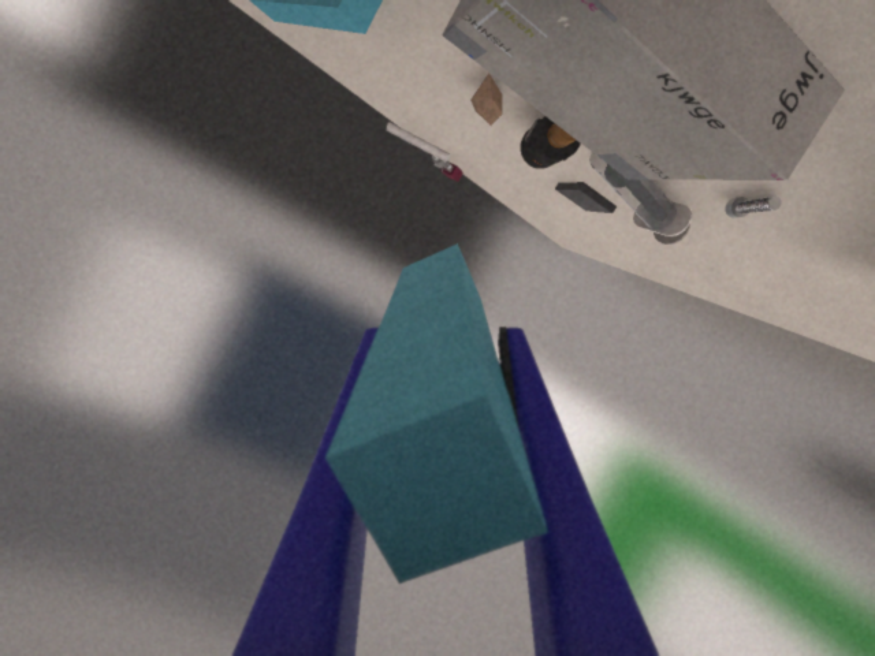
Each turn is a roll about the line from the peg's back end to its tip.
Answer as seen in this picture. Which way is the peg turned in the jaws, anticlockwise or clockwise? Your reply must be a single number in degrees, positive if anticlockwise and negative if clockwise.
+23.6

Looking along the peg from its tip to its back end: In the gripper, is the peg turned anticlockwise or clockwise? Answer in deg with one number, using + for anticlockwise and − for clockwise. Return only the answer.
-23.6
